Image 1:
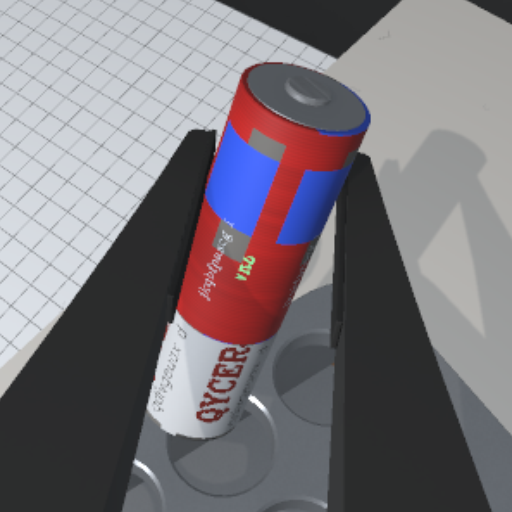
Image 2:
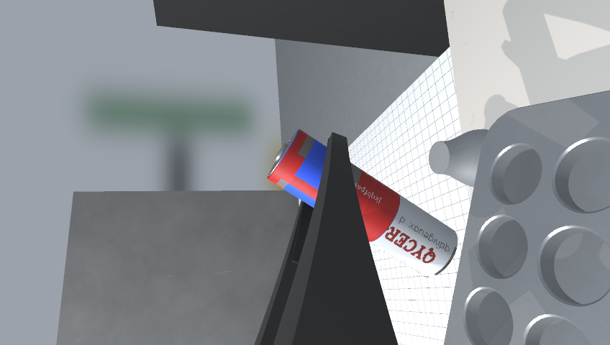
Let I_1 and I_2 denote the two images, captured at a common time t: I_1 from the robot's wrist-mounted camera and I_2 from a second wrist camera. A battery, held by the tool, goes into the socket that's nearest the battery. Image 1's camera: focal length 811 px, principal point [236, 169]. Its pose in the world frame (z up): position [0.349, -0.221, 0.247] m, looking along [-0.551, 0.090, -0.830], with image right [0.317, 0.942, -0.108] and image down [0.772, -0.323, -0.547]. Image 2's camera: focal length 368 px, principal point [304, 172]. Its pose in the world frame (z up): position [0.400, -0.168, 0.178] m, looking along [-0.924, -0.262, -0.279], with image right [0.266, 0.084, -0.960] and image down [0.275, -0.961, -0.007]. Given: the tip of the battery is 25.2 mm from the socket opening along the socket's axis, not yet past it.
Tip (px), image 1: [190, 397]
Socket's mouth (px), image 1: [222, 439]
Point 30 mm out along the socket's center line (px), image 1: [230, 379]
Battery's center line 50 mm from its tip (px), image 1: [267, 198]
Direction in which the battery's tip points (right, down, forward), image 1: [-0.28, 0.80, 0.52]
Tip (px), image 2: [437, 252]
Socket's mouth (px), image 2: [499, 246]
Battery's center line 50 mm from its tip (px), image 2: [329, 183]
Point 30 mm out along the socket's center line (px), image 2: [435, 232]
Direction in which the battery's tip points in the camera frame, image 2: [0.84, 0.53, 0.14]
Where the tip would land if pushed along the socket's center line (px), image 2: [490, 262]
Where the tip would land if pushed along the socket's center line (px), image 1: [188, 446]
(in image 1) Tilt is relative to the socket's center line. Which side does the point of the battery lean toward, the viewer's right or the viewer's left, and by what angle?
The viewer's left, 11°
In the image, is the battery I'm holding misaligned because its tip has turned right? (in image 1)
No
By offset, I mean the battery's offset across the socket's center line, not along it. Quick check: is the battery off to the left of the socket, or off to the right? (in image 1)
It's off to the left.
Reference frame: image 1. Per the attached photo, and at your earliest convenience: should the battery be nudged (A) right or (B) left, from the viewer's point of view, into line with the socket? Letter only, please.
A
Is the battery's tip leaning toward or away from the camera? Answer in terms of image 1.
It's leaning toward the camera.
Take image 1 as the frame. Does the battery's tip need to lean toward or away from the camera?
It needs to lean away from the camera.
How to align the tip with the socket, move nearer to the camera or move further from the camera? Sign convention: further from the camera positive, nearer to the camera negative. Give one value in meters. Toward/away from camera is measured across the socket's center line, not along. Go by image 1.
0.0023
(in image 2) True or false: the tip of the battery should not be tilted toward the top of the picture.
False
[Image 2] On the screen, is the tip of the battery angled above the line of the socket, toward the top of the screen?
No
